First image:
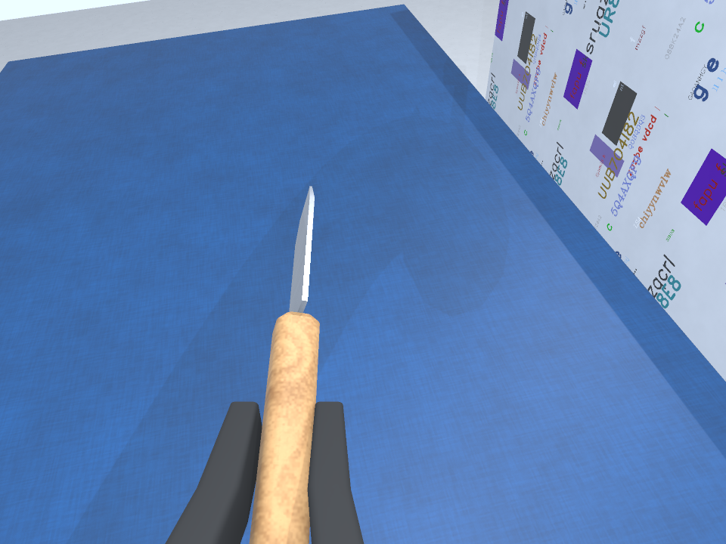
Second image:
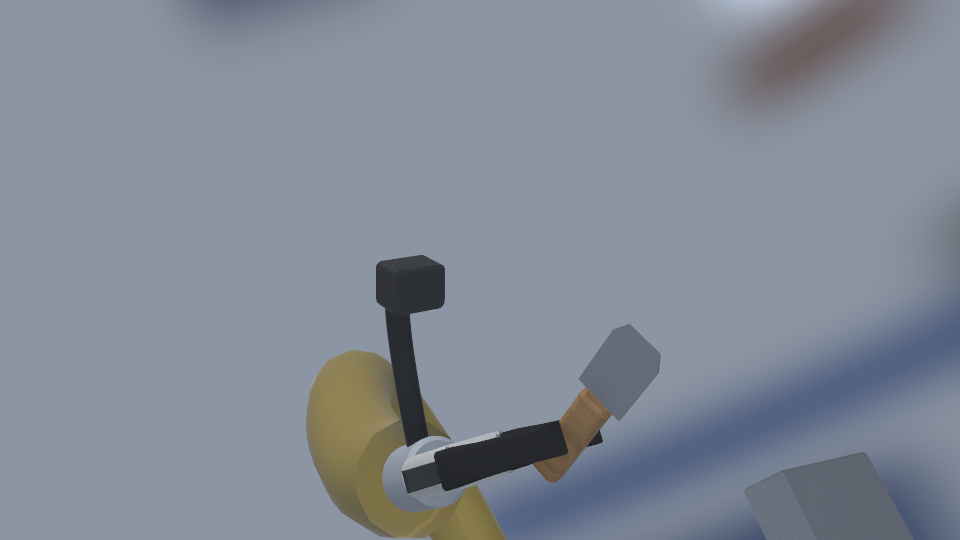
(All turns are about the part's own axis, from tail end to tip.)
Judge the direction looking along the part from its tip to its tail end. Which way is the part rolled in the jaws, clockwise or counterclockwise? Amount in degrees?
Counterclockwise, 16 deg
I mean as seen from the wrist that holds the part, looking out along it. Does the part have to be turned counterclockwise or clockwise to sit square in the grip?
Counterclockwise
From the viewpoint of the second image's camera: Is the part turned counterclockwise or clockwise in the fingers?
Counterclockwise
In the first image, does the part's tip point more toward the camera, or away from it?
Away
